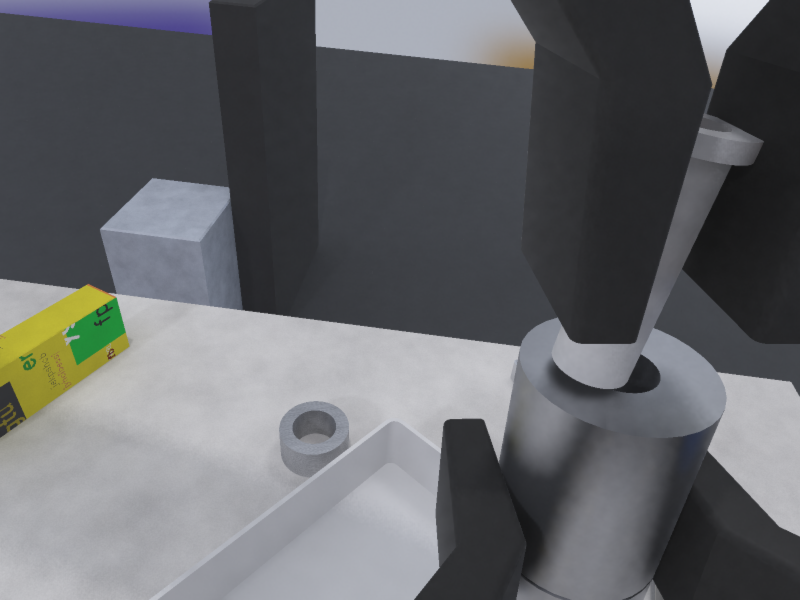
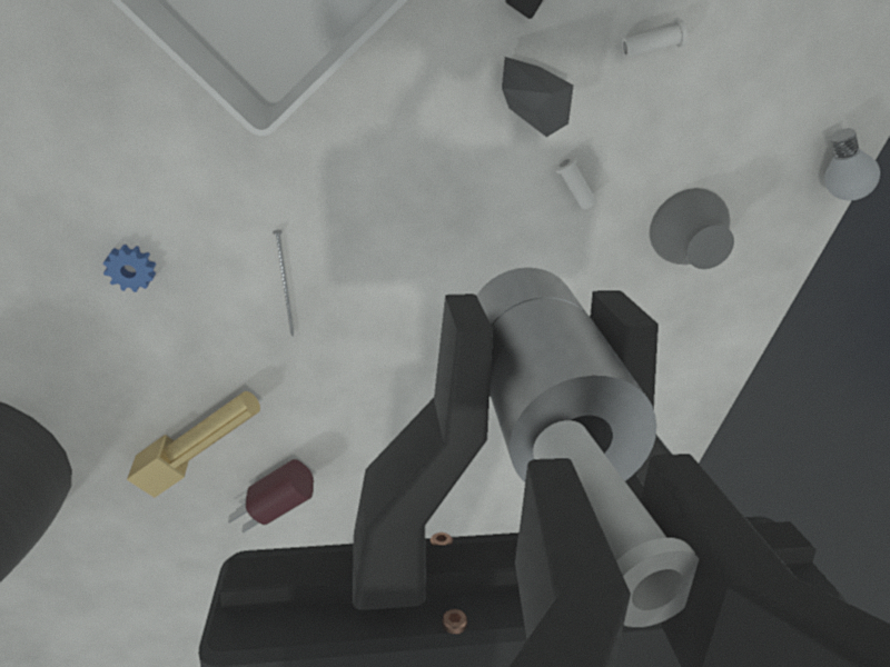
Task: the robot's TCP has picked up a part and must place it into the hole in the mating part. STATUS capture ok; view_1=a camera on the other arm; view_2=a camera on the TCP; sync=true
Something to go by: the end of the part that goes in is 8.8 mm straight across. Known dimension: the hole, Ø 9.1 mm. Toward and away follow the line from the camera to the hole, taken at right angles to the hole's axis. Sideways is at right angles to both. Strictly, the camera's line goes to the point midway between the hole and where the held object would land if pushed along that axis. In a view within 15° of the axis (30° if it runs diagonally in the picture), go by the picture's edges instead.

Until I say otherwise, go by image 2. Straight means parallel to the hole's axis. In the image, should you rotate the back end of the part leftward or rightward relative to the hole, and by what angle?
Leftward, 6.7°
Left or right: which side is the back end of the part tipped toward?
Right
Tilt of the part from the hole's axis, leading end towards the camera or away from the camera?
towards
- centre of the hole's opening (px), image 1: [619, 367]
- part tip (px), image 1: [589, 363]
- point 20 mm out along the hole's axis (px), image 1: [666, 205]
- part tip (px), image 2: [560, 445]
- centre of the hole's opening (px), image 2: [583, 440]
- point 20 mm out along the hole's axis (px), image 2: [631, 534]
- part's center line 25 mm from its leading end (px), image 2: [644, 571]
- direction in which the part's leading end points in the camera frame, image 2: [-0.25, -0.45, 0.86]
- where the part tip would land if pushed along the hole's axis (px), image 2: [559, 442]
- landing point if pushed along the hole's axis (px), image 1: [588, 369]
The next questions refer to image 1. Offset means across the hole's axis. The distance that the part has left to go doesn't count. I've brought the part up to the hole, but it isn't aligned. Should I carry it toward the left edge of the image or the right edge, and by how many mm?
The right edge, 3.2 mm
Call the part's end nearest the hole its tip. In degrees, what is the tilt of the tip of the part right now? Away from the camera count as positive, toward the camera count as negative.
-3.4°
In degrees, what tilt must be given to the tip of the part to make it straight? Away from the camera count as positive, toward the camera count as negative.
+3.4°
